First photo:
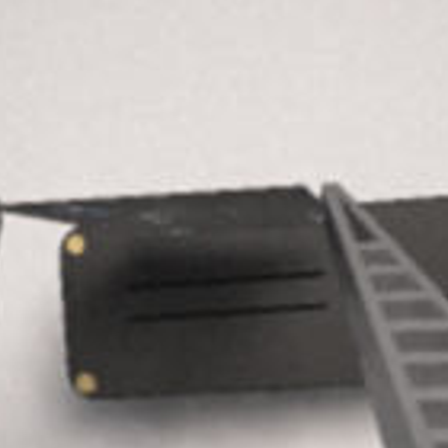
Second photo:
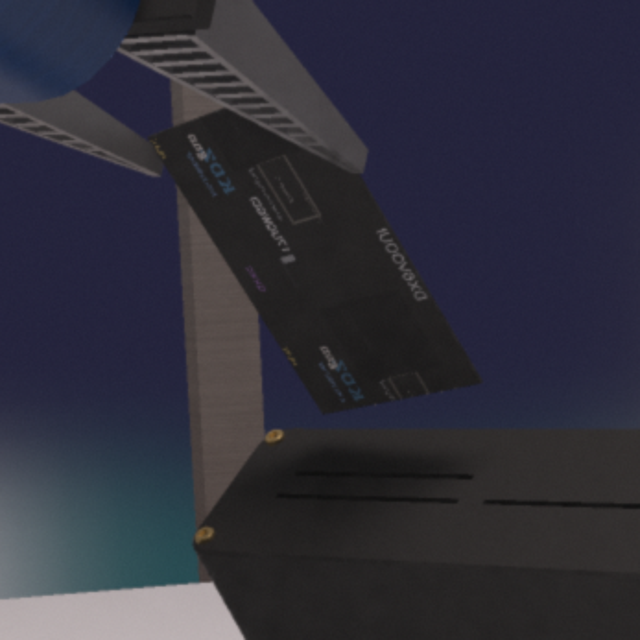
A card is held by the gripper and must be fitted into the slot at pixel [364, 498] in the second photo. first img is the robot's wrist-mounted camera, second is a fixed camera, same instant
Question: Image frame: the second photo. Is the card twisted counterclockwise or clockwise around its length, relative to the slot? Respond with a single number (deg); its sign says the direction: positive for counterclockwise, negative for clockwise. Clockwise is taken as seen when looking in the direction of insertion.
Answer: -2

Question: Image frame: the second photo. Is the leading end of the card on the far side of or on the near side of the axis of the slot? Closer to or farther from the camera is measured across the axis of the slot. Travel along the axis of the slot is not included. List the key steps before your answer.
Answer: Tip at (400, 399), slot at (364, 498)
Gap along the axis ≈ 13.6 mm
Pushed straight in, it lands at (419, 440)
Its miss has a component of 28.6 px to the far side
Scale that way ≈ 2.2 px/mm
Offset = 28.6 / 2.2 = 13.0 mm
So: Far side

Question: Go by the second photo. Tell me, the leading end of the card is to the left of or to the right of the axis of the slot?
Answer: Right

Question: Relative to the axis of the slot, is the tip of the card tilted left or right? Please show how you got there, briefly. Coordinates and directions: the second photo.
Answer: Tip at (400, 399)
50 mm back along its center line: (298, 234)
If it were straight, that would be at (324, 236)
The difference has a component of 22.0 px left
At about 4.22 px/mm, that's 22.0 / 4.22 = 5.2 mm
Its back end leans asin(5.2 / 50) = 6° that way, so its tip points right
So: Right

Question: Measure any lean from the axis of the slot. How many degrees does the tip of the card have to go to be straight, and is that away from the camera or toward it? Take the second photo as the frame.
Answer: 11°, away from the camera

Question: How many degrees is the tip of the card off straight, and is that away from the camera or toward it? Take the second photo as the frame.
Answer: 11°, toward the camera
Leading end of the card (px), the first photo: (239, 230)
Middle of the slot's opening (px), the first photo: (227, 312)
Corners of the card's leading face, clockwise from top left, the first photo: (145, 233), (340, 223), (340, 227), (145, 237)
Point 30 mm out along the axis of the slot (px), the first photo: (226, 323)
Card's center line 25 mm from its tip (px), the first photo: (218, 224)
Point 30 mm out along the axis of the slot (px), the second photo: (318, 405)
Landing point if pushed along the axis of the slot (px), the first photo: (239, 231)

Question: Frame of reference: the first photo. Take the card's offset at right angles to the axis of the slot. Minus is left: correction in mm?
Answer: -3.3 mm

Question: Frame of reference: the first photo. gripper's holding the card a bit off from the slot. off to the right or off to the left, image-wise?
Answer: to the right
